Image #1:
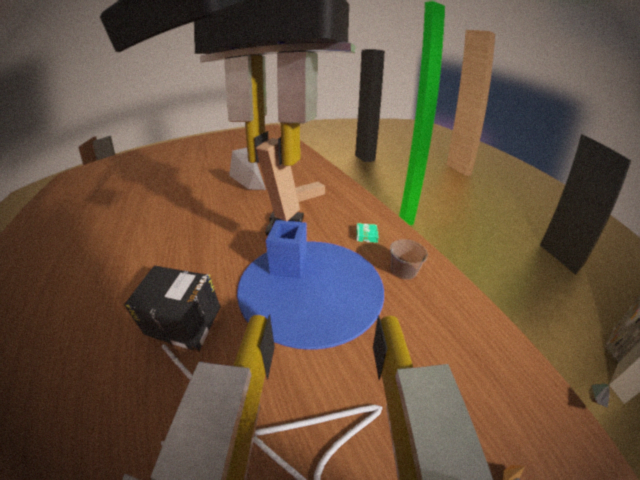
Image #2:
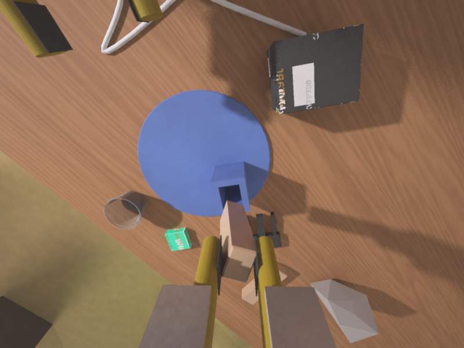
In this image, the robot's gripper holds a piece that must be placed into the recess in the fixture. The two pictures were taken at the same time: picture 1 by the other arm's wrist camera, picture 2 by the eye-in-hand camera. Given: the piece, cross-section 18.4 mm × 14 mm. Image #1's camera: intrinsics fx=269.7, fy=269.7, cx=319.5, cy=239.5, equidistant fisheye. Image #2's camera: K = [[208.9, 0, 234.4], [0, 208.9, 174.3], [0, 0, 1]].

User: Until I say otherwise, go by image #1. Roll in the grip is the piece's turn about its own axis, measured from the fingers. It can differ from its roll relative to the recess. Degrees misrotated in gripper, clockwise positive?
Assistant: +18°
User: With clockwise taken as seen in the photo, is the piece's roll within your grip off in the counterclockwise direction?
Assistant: No
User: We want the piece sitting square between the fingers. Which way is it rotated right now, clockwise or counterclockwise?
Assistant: Right now it's rotated clockwise, by 18°.
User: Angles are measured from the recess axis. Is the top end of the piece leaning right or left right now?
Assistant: Left
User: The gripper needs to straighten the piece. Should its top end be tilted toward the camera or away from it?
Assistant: away
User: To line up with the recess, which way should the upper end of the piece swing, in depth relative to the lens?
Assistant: Away from the lens
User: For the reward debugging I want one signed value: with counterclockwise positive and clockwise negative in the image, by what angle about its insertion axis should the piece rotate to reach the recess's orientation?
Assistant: 28°
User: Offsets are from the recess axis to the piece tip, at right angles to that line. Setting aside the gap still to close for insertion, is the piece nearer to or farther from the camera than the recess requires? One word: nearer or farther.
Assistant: farther
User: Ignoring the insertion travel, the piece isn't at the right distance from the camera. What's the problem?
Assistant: It's too far from the camera.
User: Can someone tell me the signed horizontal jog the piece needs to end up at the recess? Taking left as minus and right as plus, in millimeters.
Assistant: -1.5 mm
